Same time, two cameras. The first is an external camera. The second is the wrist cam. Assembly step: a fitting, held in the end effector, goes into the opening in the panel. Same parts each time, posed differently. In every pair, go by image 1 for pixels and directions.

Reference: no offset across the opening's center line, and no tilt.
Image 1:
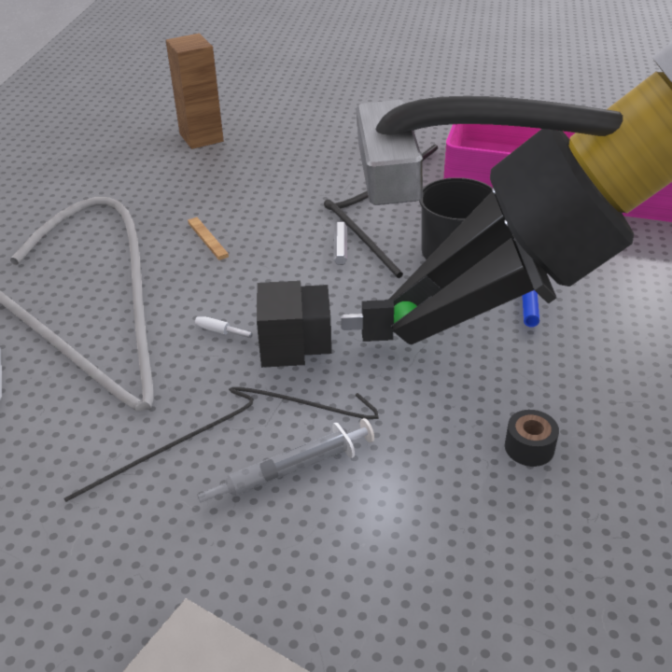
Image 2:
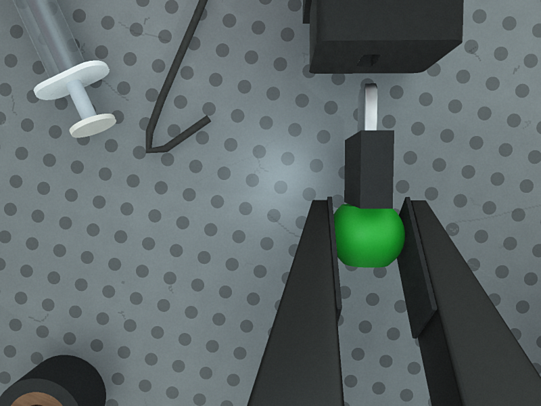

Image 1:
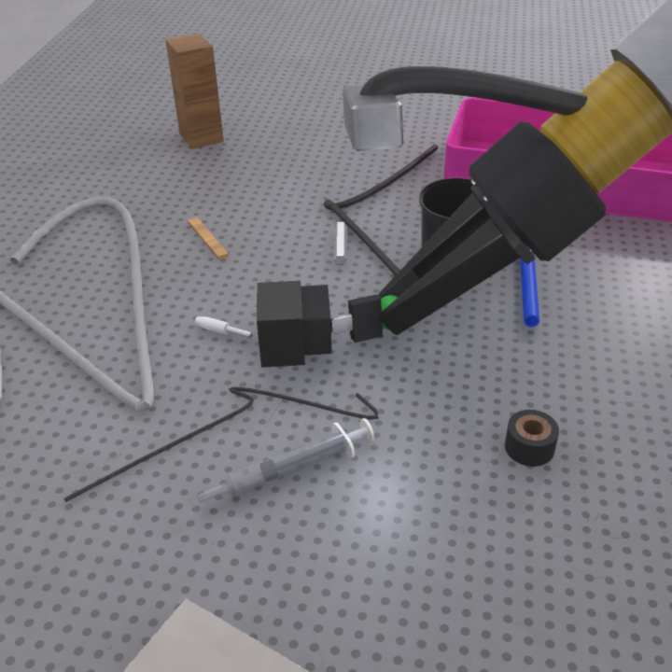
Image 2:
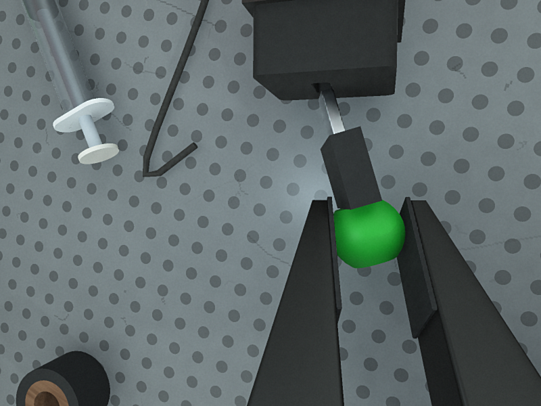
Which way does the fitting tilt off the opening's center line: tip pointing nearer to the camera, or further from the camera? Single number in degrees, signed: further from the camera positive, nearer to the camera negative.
-14
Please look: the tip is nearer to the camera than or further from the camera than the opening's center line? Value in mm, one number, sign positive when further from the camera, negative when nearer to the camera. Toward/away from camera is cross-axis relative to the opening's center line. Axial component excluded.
2
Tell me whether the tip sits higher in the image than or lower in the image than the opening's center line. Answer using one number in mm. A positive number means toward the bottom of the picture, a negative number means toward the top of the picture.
2
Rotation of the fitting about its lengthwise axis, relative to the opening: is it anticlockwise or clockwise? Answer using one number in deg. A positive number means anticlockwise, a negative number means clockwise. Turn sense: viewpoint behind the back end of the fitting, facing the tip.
-14
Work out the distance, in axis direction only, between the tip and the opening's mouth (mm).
1

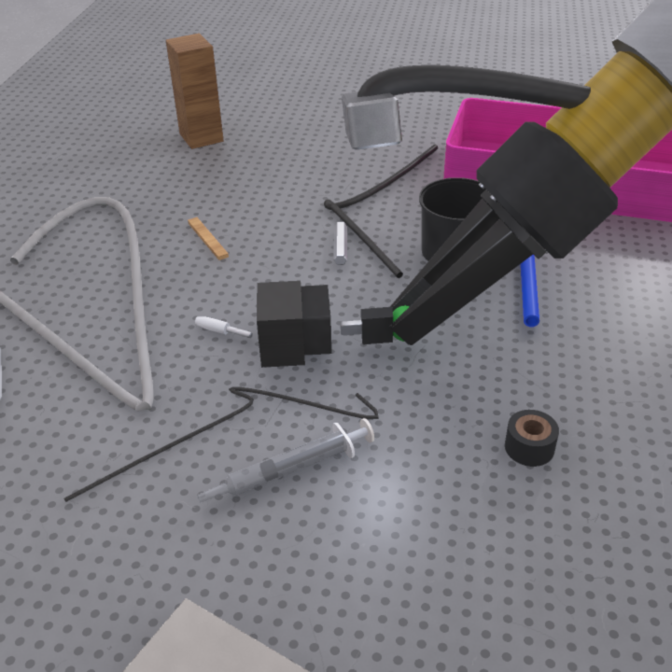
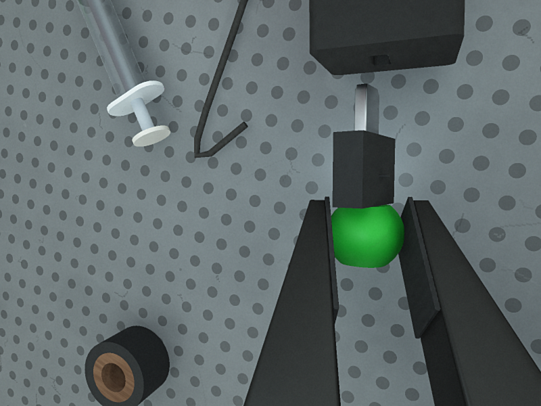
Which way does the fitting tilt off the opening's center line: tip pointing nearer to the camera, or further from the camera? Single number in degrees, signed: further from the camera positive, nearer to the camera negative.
2
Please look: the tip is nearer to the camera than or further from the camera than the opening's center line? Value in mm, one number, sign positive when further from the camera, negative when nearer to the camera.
-1
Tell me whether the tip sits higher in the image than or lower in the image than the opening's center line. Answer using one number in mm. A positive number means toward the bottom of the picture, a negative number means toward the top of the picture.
4
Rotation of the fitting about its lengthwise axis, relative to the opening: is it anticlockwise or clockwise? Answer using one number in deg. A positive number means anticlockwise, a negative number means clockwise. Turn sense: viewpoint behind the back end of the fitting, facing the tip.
13
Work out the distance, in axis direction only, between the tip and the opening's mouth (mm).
6

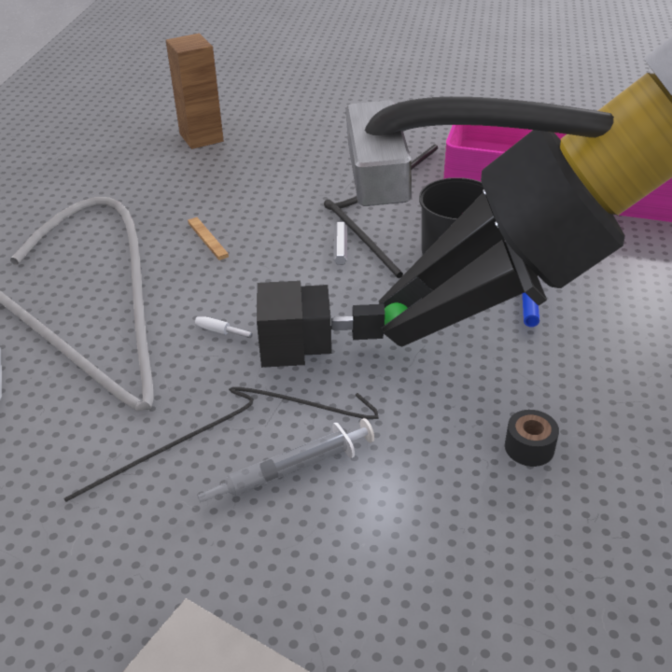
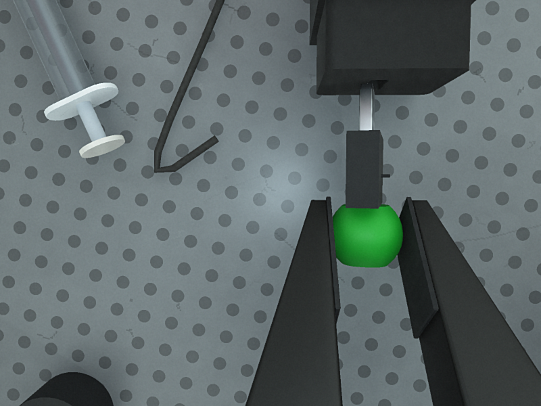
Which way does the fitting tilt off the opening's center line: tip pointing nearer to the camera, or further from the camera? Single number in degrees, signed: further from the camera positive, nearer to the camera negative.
0
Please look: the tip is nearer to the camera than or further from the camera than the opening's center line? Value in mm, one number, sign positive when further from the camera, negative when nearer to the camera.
-2
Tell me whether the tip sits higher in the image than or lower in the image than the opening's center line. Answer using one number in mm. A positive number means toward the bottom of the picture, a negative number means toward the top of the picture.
1
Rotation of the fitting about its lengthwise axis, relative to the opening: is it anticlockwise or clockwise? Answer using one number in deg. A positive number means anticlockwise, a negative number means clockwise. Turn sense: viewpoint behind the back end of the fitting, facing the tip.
15
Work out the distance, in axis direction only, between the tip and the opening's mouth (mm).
1

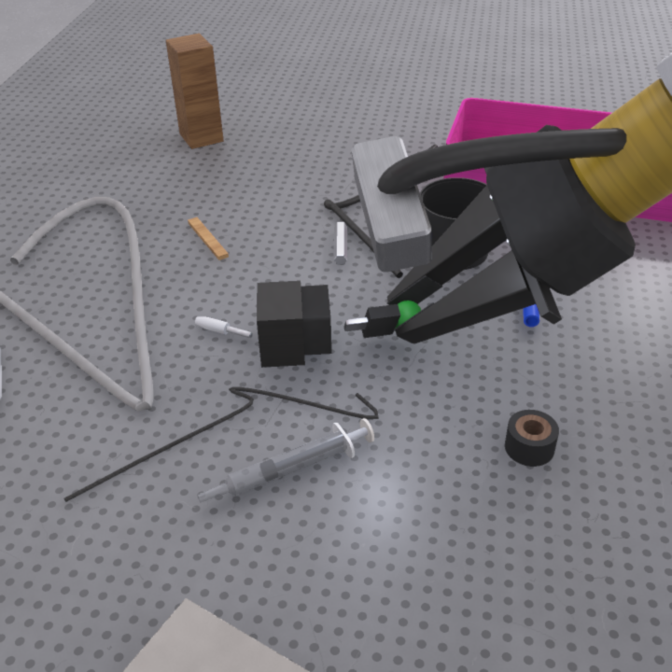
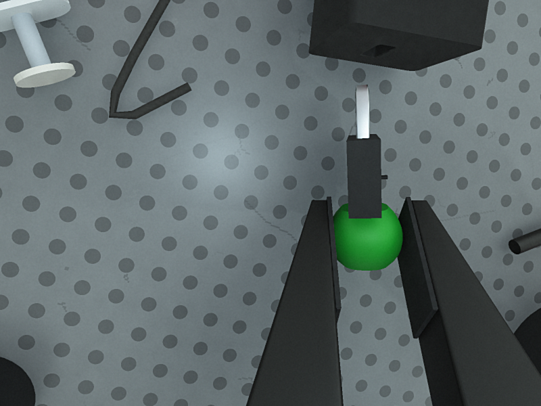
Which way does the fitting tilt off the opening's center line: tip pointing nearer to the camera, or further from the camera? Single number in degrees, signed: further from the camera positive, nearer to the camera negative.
-10
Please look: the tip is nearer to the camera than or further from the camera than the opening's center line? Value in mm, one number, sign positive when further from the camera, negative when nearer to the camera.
-2
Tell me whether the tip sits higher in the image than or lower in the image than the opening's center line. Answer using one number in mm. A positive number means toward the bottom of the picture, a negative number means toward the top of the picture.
2
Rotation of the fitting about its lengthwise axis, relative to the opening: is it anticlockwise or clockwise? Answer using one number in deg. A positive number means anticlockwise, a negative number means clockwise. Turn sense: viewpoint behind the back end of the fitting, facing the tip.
24
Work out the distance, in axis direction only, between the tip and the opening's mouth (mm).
9
